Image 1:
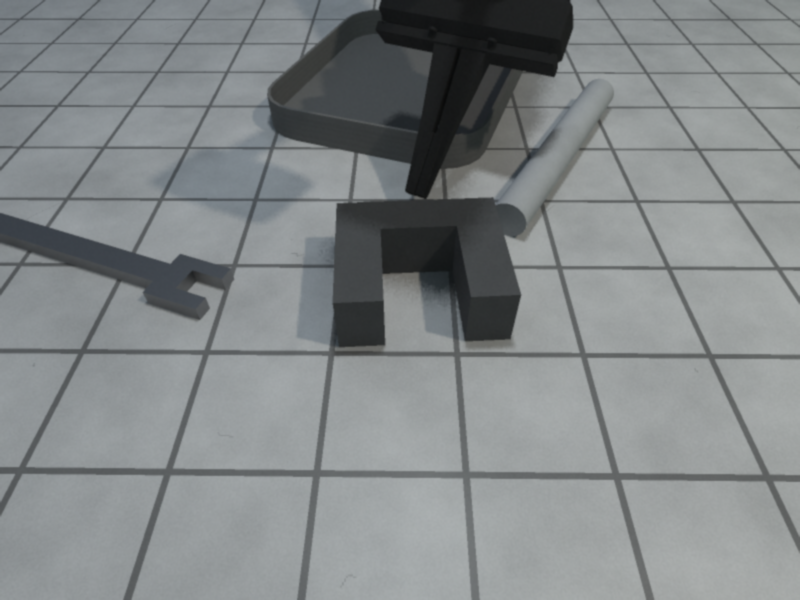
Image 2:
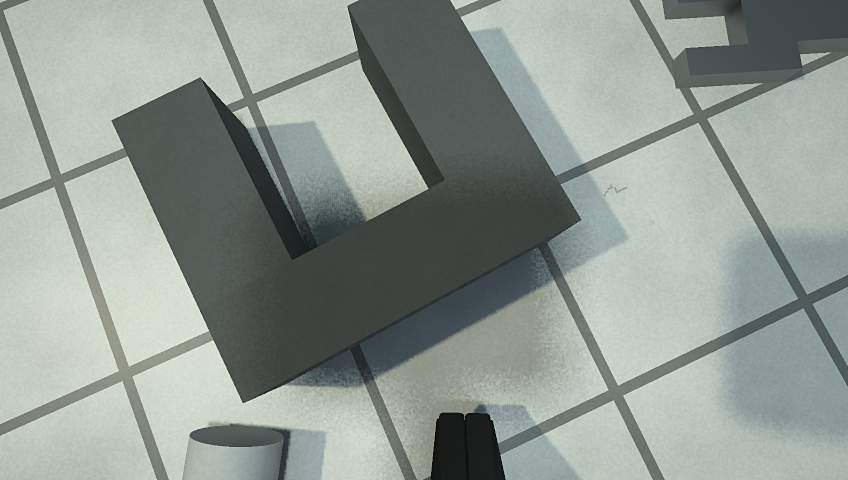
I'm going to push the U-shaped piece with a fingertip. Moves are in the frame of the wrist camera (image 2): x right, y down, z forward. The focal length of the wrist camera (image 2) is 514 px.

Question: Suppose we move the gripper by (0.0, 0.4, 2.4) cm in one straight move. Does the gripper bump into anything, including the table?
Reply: Yes

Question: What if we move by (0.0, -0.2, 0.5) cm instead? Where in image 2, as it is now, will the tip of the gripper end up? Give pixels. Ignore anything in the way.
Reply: (462, 405)

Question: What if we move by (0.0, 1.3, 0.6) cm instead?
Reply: (461, 465)
